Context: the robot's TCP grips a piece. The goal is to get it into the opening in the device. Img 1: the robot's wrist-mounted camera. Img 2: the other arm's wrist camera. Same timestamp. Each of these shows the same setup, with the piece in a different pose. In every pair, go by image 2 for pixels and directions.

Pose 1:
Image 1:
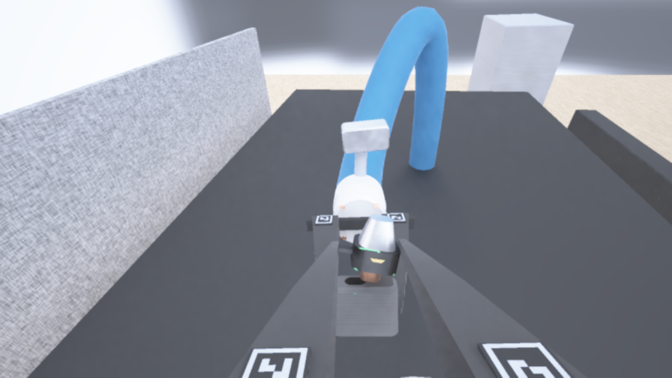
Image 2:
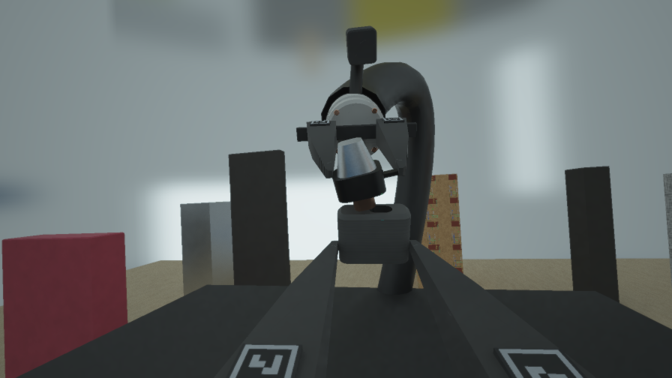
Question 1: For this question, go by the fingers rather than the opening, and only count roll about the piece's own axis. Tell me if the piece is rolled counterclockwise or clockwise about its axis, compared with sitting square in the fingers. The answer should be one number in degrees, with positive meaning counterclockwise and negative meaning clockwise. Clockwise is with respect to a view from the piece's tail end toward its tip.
-0.1
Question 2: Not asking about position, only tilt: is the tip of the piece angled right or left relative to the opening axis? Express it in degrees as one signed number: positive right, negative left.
11.8
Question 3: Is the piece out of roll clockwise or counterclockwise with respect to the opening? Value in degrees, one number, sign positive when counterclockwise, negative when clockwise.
2.0
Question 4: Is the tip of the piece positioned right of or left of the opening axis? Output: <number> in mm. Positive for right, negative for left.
-9
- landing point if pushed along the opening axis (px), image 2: x=365, y=209
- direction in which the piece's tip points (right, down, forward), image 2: [0.25, 0.90, 0.35]

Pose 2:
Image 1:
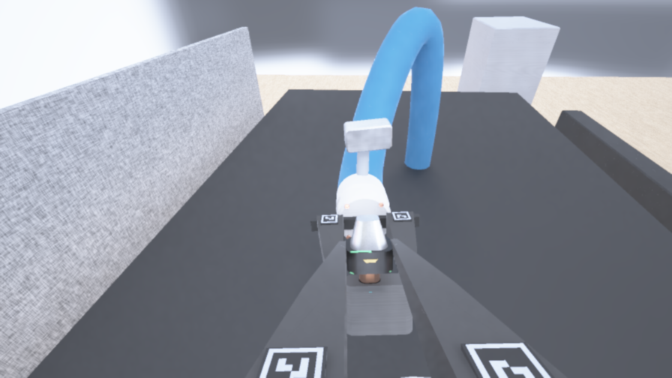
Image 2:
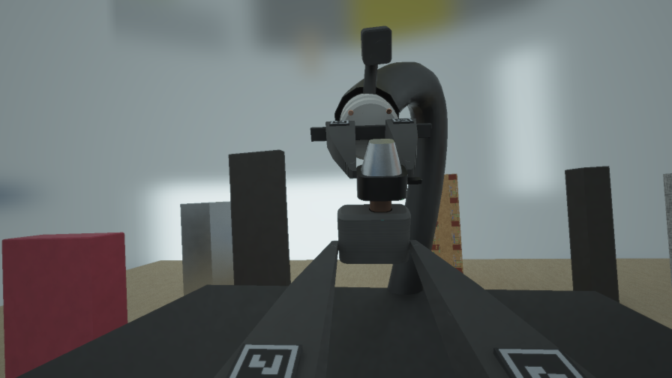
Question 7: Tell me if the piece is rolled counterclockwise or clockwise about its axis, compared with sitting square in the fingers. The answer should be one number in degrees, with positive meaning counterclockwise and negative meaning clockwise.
0.0
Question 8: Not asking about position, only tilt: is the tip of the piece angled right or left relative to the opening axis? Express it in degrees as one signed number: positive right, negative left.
0.0
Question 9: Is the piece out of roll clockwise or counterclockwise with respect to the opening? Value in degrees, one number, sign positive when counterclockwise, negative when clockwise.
0.0
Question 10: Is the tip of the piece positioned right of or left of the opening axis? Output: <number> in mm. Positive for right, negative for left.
0
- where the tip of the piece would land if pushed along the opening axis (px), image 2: x=380, y=209
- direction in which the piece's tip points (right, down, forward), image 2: [0.04, 0.93, 0.38]
